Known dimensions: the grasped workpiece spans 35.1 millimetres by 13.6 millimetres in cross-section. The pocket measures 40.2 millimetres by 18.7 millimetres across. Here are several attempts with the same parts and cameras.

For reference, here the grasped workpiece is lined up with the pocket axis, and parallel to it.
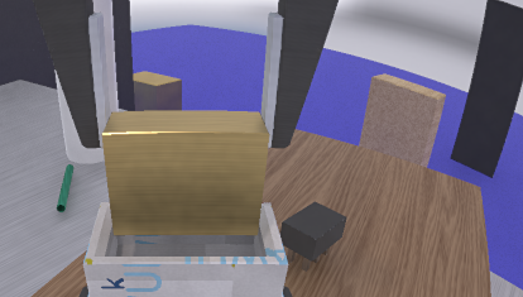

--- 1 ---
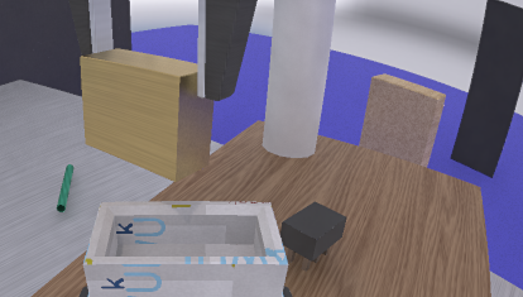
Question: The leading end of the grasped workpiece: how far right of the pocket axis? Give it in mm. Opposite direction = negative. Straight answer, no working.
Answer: -10.6
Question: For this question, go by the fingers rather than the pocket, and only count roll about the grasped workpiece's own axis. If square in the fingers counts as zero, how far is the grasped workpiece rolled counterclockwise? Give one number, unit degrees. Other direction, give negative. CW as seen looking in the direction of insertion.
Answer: 0
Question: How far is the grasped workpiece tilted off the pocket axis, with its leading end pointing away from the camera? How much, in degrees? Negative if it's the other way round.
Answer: -1
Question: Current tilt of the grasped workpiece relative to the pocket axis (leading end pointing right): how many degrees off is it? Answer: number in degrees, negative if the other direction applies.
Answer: -3
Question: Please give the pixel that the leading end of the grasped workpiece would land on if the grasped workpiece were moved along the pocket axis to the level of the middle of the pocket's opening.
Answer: [146, 191]
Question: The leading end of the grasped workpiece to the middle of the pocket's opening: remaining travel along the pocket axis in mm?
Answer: 12.5 mm

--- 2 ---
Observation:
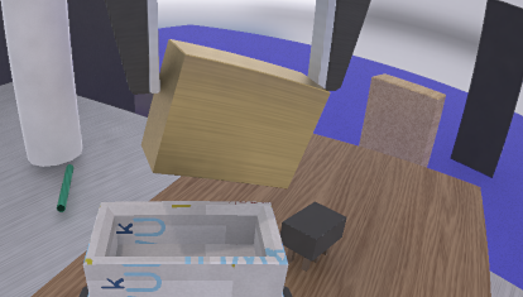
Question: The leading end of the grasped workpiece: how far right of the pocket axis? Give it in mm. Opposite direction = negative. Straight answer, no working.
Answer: 7.2
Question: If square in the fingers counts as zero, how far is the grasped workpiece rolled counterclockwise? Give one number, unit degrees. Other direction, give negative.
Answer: 6
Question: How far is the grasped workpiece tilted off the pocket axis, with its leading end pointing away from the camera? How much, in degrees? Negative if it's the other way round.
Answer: -2
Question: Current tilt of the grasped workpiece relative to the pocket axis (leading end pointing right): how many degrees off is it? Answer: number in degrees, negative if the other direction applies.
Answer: -15
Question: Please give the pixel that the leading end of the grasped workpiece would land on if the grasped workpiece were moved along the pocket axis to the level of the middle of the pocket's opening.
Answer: [213, 222]
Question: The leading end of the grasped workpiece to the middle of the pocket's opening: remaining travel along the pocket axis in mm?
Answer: 16.4 mm

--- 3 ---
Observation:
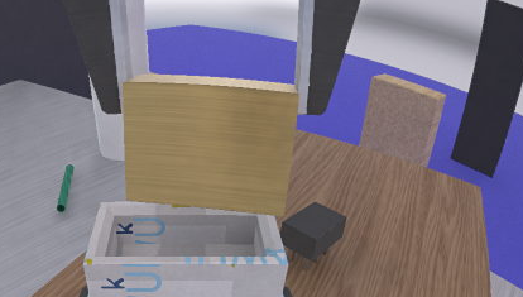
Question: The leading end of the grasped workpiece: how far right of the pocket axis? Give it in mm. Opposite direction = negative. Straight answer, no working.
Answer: 5.2
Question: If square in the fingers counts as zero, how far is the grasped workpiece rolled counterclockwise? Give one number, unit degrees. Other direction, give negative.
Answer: -5
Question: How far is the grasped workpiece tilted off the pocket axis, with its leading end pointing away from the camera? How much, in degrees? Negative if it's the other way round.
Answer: -8
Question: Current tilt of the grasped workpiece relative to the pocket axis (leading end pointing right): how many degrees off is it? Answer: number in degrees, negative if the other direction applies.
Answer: -1
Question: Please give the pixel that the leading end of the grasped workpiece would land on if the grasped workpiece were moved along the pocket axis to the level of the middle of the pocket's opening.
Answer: [205, 239]
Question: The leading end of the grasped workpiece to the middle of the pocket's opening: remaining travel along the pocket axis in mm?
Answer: 12.6 mm

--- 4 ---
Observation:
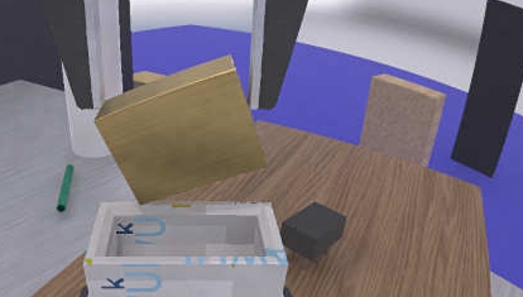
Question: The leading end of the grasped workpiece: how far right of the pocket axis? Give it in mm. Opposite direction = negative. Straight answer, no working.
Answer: 4.1
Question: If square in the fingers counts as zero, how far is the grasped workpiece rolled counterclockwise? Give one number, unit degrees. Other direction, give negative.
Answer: -1
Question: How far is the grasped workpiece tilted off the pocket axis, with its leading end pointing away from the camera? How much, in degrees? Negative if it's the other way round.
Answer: 2
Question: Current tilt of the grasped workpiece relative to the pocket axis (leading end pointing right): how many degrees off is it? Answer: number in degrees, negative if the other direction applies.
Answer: 21
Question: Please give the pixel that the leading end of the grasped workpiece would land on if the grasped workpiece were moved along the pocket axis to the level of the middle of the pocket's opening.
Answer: [201, 202]
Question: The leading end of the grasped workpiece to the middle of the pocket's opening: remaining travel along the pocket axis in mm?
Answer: 9.6 mm

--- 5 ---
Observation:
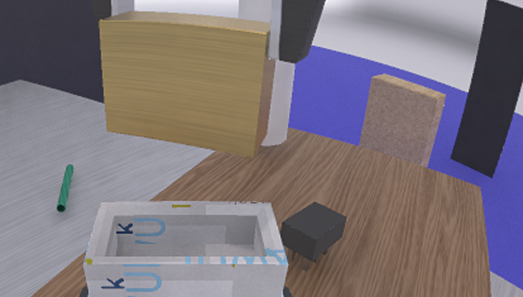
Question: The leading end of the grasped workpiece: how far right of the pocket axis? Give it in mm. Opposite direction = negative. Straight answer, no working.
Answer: 0.3
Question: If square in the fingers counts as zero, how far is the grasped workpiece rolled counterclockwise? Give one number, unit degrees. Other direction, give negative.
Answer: 10
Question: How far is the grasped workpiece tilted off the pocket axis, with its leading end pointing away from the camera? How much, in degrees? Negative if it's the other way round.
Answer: 2
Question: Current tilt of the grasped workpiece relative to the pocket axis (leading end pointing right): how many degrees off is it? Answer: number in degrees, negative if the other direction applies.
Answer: -1
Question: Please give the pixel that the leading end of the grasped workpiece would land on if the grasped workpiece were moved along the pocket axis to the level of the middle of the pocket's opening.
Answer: [186, 220]
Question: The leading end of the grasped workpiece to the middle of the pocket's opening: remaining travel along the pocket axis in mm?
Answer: 25.3 mm

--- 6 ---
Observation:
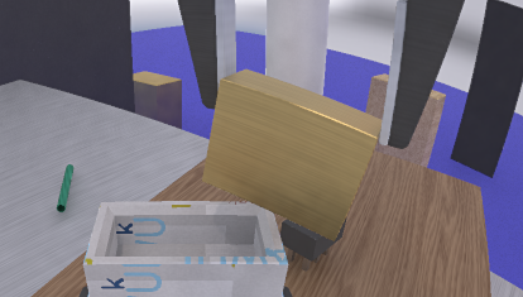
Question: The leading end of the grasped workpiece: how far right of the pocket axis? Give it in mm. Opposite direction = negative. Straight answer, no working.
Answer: 22.3
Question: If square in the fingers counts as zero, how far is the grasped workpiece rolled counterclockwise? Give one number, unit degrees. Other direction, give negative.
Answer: 0
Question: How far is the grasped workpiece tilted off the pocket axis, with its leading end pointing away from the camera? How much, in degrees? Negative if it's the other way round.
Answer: 1
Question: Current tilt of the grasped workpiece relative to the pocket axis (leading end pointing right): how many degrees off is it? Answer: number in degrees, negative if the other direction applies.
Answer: -8
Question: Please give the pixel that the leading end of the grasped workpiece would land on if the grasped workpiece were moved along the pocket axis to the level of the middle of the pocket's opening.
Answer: [271, 230]
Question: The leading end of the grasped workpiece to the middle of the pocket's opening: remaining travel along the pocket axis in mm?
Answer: 9.9 mm

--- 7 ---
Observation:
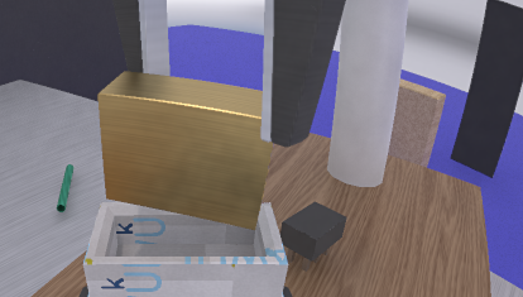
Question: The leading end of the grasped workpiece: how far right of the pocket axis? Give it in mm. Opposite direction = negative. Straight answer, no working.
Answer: 0.1
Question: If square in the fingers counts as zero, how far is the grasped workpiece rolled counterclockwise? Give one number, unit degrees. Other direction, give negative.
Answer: 31
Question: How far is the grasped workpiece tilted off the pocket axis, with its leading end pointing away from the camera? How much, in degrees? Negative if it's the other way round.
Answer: 6
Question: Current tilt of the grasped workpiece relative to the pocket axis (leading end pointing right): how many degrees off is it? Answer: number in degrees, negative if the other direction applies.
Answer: -3
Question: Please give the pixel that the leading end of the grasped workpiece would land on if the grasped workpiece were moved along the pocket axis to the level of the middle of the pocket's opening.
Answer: [186, 236]
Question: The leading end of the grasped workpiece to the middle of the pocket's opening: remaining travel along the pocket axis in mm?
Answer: 11.6 mm
